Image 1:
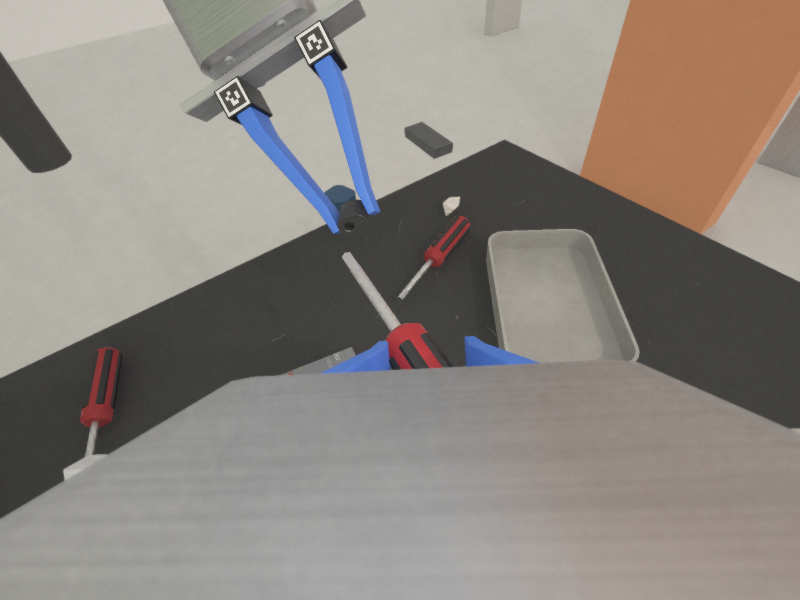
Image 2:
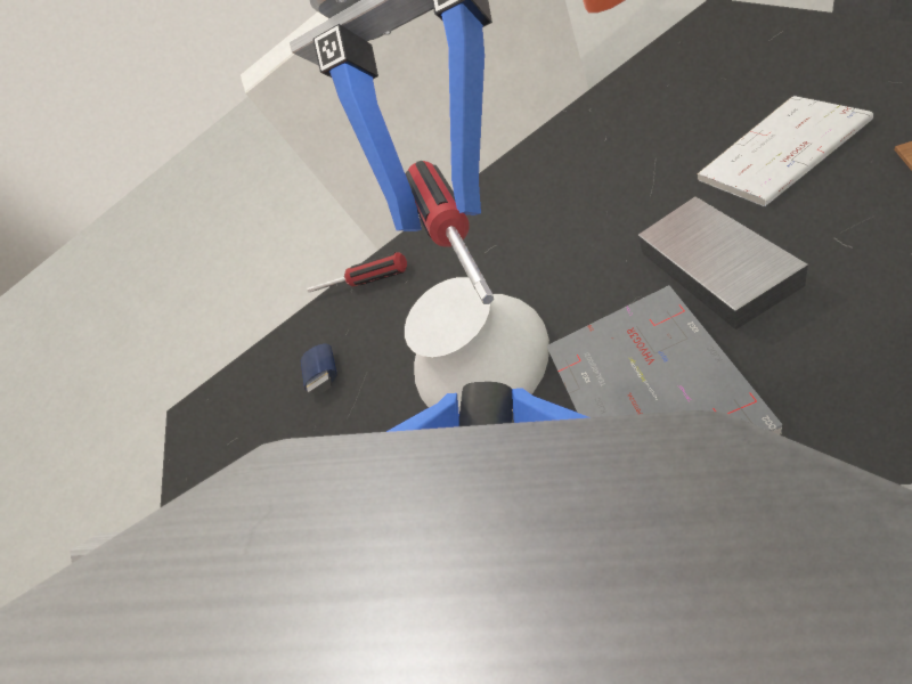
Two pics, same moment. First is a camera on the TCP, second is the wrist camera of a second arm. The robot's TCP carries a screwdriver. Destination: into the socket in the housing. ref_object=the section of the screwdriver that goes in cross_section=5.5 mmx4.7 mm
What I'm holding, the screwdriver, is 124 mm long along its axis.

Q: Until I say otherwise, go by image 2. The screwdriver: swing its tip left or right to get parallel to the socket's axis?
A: Left
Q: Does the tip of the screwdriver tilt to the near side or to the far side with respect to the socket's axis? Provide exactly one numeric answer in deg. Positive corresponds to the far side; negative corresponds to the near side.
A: -19
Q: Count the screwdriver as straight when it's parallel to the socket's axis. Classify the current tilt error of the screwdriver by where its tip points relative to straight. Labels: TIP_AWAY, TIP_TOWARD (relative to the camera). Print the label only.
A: TIP_TOWARD
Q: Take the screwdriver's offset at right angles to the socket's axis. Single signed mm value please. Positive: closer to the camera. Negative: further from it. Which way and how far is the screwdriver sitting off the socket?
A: 5
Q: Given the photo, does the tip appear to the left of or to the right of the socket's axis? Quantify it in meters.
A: Left, 0.005 m
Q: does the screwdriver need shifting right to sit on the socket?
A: yes
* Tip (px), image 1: (346, 255)
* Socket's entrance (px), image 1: (349, 227)
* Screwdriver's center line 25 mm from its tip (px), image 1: (368, 287)
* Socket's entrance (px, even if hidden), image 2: (494, 390)
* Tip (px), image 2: (488, 299)
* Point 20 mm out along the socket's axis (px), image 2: (498, 342)
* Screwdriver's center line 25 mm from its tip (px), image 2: (469, 265)
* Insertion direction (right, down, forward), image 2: [-0.11, 0.86, -0.49]
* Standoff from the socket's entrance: 0.035 m
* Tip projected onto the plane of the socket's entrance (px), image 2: (480, 382)
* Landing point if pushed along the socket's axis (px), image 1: (351, 216)
